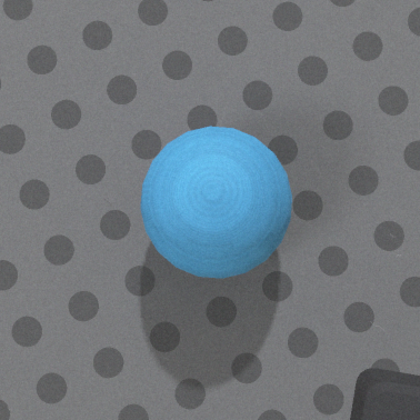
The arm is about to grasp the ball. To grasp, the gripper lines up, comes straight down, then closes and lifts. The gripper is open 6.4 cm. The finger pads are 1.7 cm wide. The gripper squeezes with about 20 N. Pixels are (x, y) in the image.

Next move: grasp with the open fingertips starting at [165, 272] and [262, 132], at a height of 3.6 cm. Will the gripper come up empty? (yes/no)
no
